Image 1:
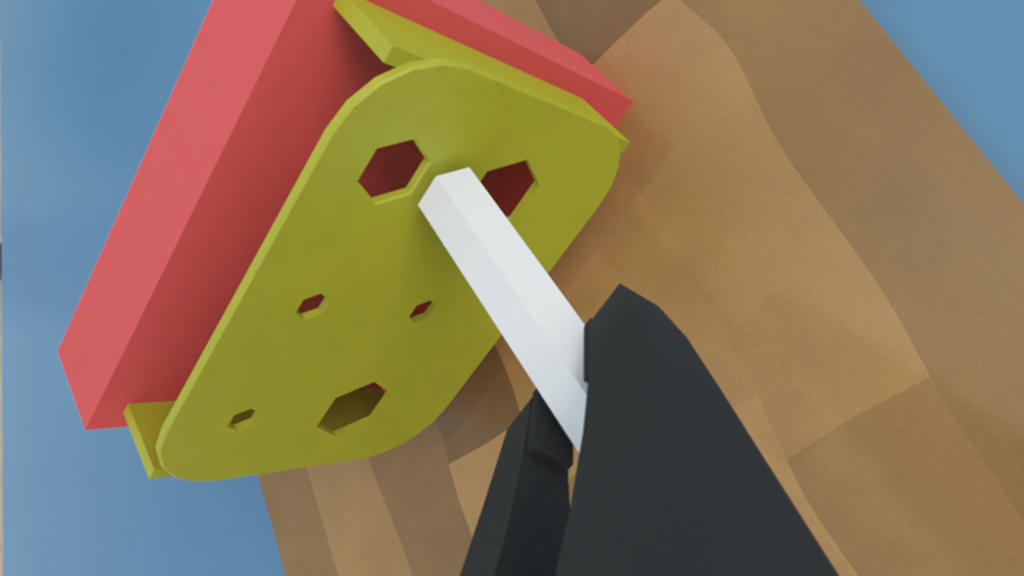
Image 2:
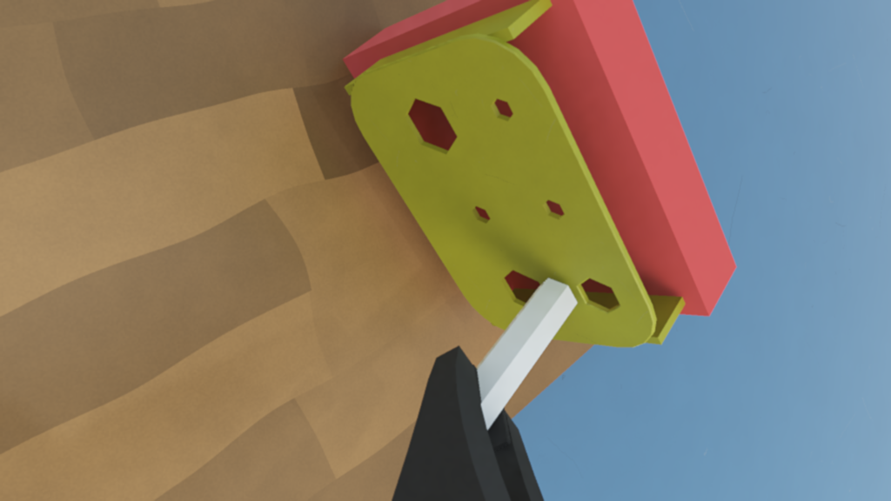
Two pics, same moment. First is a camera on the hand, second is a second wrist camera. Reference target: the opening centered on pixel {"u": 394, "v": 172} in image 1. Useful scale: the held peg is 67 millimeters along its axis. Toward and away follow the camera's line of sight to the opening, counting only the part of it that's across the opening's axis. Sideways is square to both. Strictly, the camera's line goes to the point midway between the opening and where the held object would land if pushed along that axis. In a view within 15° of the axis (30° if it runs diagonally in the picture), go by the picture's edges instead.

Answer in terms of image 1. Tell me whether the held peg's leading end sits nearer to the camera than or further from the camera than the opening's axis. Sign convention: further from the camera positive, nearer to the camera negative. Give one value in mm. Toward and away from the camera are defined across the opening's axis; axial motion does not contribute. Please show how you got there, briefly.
Image 1: leading end at (451, 195), opening at (394, 172)
Image 2: leading end at (557, 294), opening at (598, 296)
Let g be the gap along the axis, d the offset away from image 1's camera, and s the offset to the right in image 1
s ≈ 5.3 mm
In image 1 it looks 9.7 mm out along the axis: 0.74 g + 0.67 d - 0.02 s = 9.7
In image 2 it looks -10.3 mm across the axis (right is positive): -0.94 d + 0.33 s = -10.3
Solving: g = 1.6 mm, d = 12.8 mm
So: 12.8
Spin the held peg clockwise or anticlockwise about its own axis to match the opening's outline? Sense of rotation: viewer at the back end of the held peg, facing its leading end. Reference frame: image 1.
Clockwise
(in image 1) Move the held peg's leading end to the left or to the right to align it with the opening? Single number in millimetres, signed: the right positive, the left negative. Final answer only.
-5.3
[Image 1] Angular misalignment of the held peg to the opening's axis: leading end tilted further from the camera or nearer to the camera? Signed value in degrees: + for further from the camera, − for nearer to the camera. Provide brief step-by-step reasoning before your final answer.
If it were straight, the held peg would be seen about 52° from end-on
It's seen about 50° from end-on
Its back end leans 52 - 50 = 2° nearer to the camera, so its leading end points further from the camera
So: 2
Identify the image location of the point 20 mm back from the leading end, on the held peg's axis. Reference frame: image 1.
(501, 268)
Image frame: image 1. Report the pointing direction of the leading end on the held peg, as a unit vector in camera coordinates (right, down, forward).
[-0.49, -0.70, 0.52]
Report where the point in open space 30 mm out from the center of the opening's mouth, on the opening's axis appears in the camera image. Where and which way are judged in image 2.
(547, 369)
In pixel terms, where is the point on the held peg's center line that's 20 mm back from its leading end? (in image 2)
(525, 337)
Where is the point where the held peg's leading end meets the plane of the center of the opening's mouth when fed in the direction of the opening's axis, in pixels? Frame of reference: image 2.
(560, 291)
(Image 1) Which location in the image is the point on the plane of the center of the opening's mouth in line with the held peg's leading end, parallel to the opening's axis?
(446, 190)
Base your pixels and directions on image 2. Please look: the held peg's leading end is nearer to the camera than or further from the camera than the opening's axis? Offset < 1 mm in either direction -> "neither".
Further
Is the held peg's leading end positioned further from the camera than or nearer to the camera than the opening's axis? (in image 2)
Further
